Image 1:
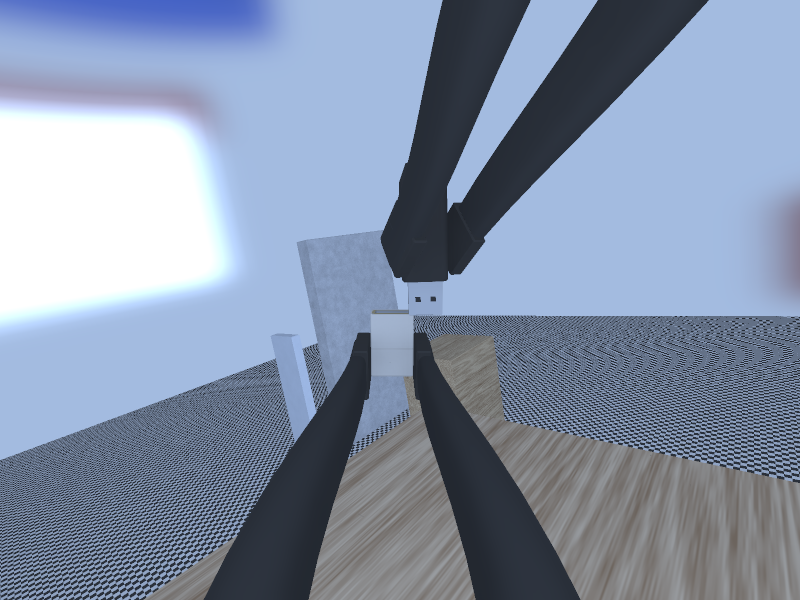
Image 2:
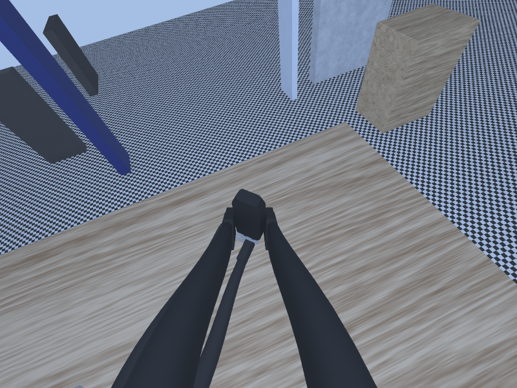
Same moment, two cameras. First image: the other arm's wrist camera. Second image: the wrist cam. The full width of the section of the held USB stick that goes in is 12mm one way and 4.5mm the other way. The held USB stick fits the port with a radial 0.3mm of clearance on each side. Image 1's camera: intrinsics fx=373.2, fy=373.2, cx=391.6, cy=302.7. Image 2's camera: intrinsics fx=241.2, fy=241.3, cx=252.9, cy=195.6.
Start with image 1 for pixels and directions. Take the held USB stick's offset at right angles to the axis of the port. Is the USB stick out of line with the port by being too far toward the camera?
Yes
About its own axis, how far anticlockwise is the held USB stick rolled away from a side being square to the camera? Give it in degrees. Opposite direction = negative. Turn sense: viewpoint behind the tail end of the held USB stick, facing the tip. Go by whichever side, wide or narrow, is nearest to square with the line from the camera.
4
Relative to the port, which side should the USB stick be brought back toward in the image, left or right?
Left
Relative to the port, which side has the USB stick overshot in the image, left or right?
Right
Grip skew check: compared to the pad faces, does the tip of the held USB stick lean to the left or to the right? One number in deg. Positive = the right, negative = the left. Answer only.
1
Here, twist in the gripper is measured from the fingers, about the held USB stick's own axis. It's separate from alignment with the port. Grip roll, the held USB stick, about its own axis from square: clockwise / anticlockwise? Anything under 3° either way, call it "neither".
clockwise
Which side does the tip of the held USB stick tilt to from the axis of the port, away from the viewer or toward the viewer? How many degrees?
1° toward
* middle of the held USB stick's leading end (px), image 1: (425, 313)
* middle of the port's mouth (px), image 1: (392, 311)
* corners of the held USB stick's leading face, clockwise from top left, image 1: (408, 313), (441, 312), (442, 314), (408, 315)
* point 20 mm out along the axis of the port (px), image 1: (392, 258)
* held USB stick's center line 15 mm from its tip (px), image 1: (424, 272)
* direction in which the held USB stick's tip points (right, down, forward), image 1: [0.04, 0.99, 0.16]
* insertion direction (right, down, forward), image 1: [0.00, 0.98, 0.18]
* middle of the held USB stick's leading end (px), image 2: (250, 237)
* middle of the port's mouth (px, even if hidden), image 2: (238, 223)
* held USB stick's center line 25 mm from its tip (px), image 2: (249, 221)
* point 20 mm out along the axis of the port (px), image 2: (236, 210)
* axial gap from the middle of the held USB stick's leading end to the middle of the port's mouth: 0.4 mm
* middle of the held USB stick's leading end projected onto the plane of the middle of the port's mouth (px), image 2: (250, 237)
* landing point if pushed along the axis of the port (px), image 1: (425, 314)
